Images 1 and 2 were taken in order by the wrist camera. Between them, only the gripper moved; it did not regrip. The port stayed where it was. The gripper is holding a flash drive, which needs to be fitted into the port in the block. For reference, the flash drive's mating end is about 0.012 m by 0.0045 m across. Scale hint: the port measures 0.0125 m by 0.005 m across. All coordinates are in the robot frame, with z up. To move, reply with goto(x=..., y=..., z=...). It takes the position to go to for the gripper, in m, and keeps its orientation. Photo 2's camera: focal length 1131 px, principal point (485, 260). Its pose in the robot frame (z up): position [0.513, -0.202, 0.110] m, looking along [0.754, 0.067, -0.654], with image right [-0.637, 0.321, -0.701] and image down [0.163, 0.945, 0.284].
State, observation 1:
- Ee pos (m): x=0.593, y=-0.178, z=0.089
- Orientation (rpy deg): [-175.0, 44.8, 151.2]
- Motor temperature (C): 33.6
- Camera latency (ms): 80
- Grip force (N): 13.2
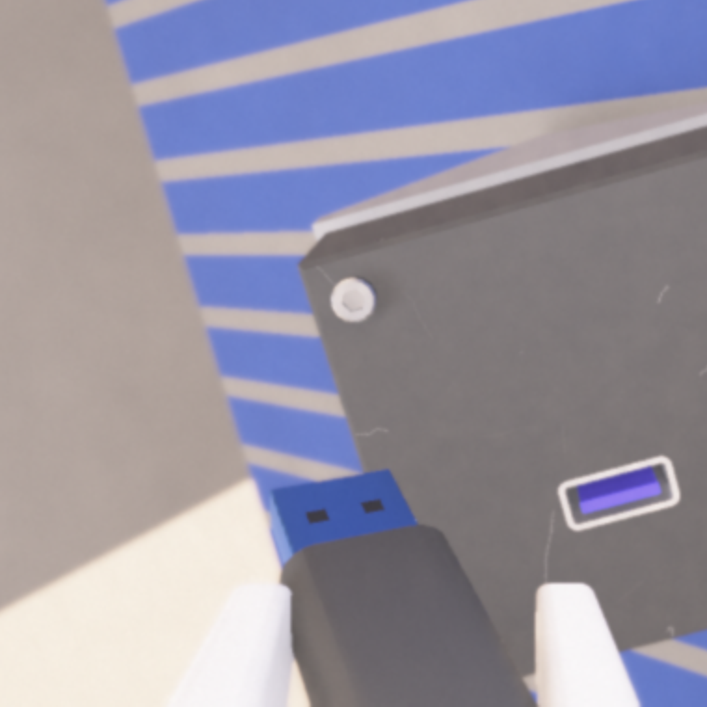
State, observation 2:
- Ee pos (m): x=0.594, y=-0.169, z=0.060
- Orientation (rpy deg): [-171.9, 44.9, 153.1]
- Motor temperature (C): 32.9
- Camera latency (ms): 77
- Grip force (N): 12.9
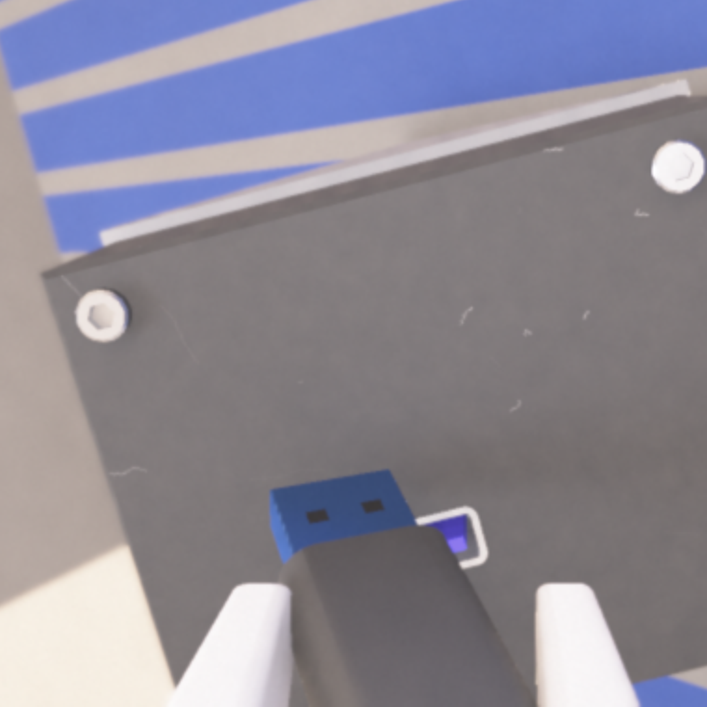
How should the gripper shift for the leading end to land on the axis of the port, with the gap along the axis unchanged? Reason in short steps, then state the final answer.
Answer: Now at x=0.594, y=-0.169, z=0.060
Move by x=-0.003, y=0.009, z=-0.004
x: 0.594 - 0.003 = 0.591
y: -0.169 + 0.009 = -0.160
z: 0.060 - 0.004 = 0.056
So: goto(x=0.591, y=-0.160, z=0.056)
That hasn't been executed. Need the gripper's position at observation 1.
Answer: x=0.593, y=-0.178, z=0.089
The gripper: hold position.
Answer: goto(x=0.594, y=-0.169, z=0.060)
